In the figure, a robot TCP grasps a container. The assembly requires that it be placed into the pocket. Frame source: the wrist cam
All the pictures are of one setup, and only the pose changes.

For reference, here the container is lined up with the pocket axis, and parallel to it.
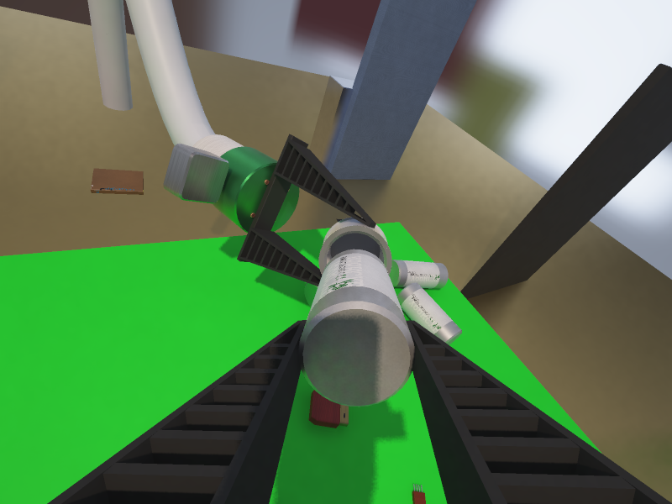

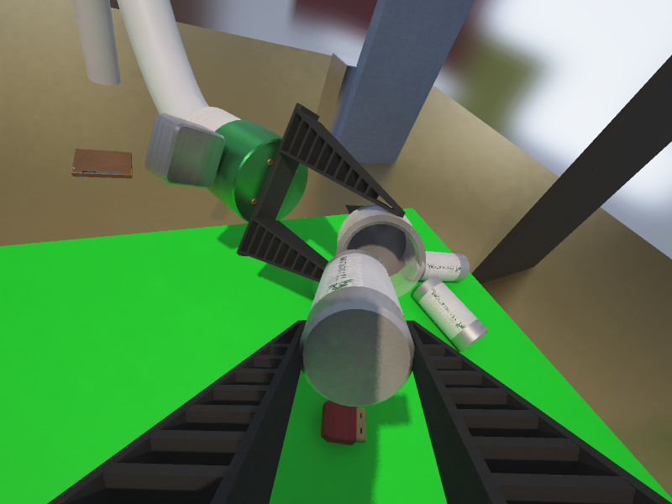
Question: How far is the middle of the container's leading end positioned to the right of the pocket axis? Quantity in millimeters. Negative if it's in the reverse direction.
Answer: -16.6
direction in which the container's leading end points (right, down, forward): [0.05, -0.22, 0.97]
